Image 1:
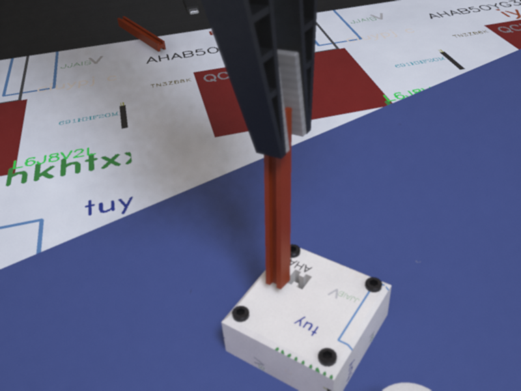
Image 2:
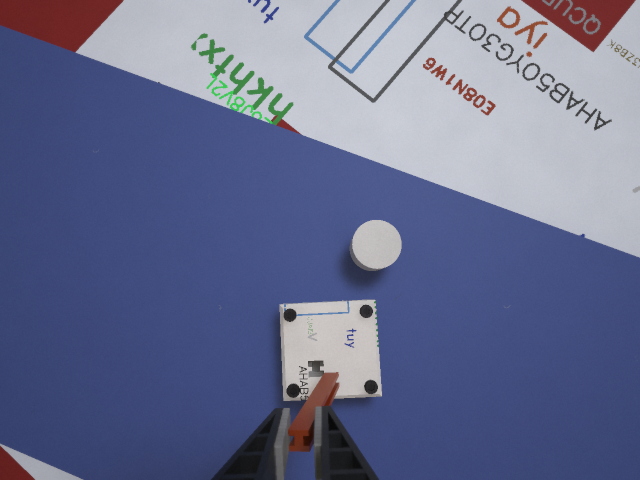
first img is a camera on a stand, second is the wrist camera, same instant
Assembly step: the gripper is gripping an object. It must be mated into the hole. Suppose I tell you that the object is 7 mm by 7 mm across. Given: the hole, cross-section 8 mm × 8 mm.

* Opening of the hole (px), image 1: [298, 279]

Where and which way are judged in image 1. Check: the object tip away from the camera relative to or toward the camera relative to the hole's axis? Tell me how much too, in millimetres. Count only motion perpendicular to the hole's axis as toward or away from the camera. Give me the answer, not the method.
Toward, 3.9 mm

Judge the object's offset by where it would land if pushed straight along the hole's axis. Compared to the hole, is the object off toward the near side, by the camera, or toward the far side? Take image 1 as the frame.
Toward the near side, 3.9 mm.
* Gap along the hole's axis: 3.0 mm

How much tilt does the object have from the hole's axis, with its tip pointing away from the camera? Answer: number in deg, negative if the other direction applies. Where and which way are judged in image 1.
-11
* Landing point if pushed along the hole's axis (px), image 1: [278, 287]
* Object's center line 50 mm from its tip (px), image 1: [277, 169]
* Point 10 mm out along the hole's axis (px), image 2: [315, 372]
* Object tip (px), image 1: [278, 282]

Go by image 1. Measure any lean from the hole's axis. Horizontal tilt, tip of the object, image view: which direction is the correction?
Right

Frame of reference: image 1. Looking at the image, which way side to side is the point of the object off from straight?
Left
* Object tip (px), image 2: [332, 379]
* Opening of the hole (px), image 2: [316, 368]
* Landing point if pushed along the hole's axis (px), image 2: [331, 378]
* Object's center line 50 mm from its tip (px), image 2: [312, 415]

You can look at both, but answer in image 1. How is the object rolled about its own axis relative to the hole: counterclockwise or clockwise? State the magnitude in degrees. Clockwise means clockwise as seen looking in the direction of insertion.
0°
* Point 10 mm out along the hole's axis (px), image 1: [298, 262]

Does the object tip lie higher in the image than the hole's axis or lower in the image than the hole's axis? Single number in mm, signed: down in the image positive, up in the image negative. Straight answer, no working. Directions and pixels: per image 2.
4.6

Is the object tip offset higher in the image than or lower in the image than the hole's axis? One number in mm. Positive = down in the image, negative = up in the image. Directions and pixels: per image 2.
4.6
